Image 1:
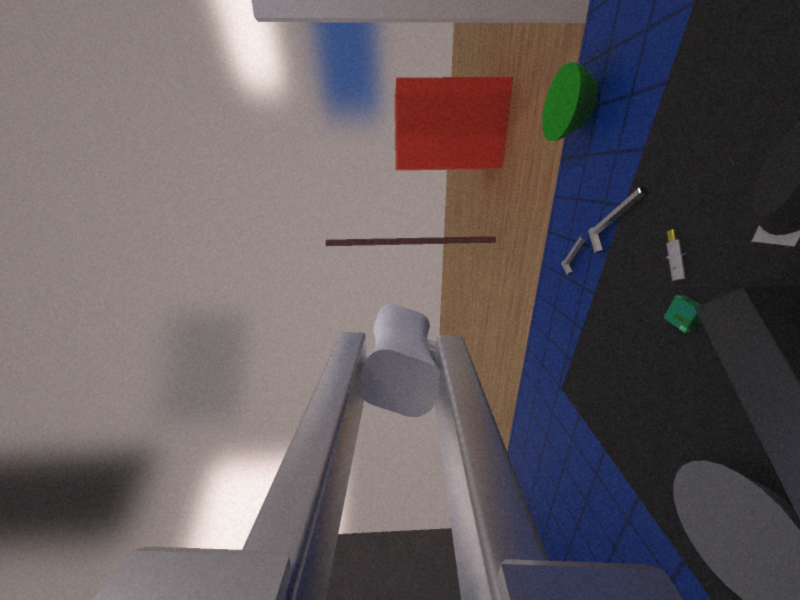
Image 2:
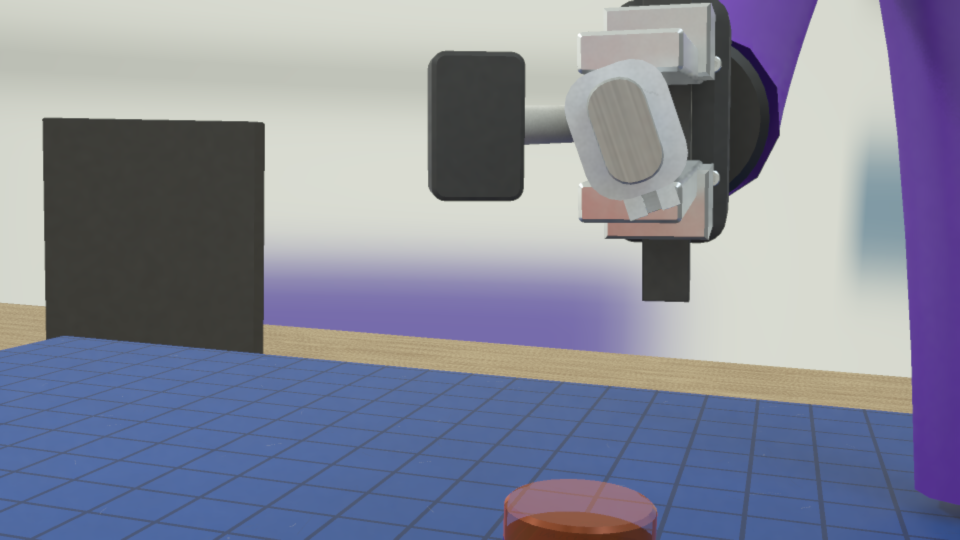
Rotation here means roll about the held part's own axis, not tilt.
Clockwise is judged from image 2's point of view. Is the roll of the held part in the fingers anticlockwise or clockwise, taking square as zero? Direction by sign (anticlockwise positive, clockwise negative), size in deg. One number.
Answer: 18.6
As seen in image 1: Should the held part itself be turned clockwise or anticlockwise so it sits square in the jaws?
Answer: Anticlockwise
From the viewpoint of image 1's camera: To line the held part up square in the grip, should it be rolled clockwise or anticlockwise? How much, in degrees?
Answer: 18.6 deg anticlockwise
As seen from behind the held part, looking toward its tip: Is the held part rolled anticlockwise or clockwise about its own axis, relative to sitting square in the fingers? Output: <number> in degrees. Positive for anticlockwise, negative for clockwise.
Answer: -18.6
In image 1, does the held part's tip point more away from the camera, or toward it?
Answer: Away
